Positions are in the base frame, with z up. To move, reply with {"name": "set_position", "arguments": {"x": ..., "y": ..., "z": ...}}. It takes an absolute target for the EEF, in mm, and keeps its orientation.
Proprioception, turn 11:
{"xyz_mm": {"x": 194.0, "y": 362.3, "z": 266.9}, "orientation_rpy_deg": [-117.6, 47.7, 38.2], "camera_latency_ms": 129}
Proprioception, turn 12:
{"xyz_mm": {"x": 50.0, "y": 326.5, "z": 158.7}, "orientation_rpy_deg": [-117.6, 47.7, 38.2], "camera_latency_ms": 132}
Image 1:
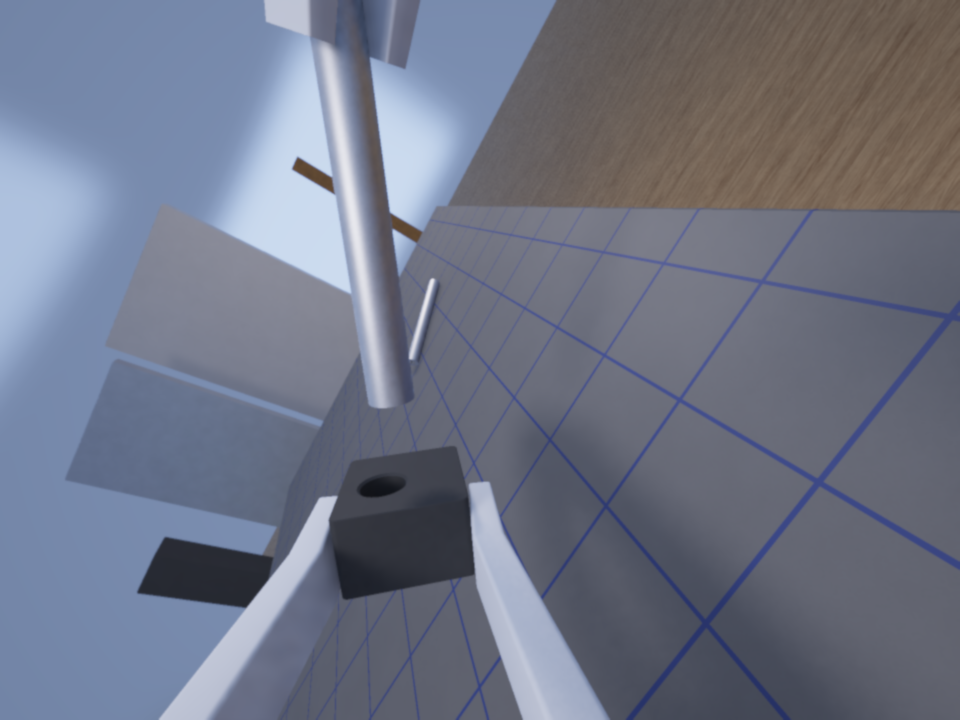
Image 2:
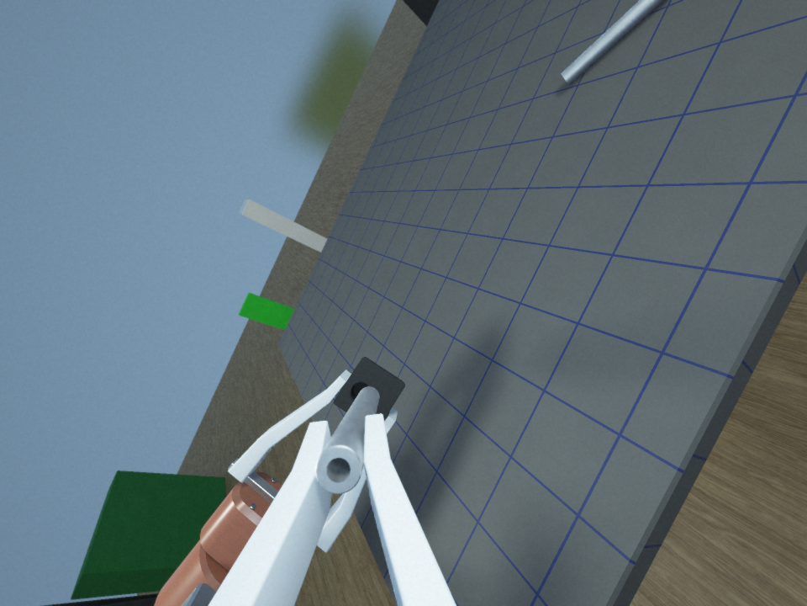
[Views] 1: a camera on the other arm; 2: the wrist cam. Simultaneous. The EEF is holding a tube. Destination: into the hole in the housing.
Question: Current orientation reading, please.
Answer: [-117.6, 47.7, 38.2]

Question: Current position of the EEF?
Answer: {"x": 50.0, "y": 326.5, "z": 158.7}

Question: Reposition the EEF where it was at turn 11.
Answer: {"name": "set_position", "arguments": {"x": 194.0, "y": 362.3, "z": 266.9}}
